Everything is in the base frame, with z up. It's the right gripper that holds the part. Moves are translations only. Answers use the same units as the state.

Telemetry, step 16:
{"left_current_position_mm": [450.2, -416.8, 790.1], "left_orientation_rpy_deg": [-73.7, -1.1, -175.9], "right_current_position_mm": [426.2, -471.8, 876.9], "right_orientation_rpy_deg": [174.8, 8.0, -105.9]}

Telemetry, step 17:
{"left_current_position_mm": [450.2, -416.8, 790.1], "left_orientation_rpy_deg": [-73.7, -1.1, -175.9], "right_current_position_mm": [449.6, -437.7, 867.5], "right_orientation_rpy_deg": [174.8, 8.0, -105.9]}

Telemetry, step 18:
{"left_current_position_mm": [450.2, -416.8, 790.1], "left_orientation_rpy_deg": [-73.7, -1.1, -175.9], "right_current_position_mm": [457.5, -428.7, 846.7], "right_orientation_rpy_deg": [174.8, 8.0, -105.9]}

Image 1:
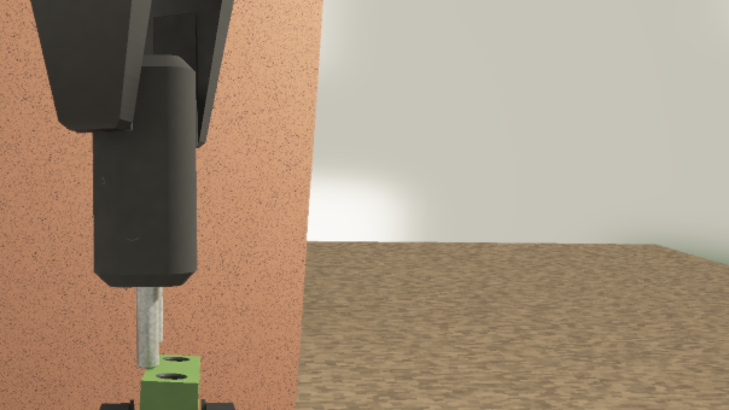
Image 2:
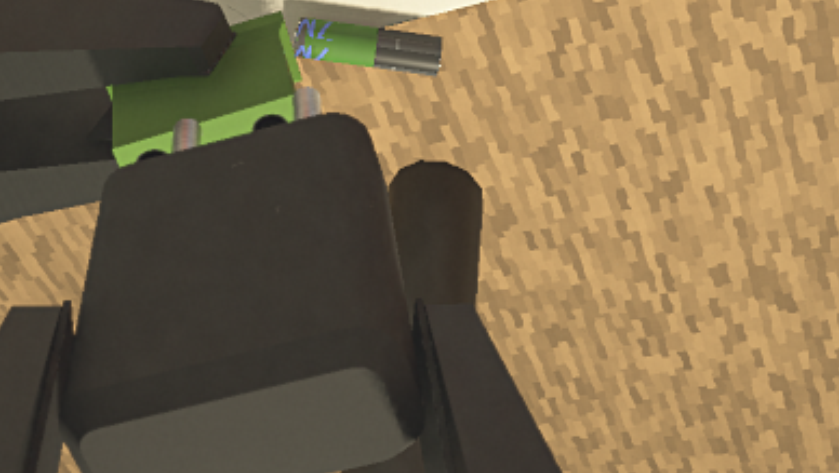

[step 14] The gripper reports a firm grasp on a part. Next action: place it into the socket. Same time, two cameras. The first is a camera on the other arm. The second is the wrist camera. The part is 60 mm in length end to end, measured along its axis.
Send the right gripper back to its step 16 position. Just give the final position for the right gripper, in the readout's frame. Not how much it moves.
[426.2, -471.8, 876.9]

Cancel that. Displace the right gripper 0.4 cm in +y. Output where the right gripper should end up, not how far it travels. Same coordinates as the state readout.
[457.5, -424.7, 846.7]
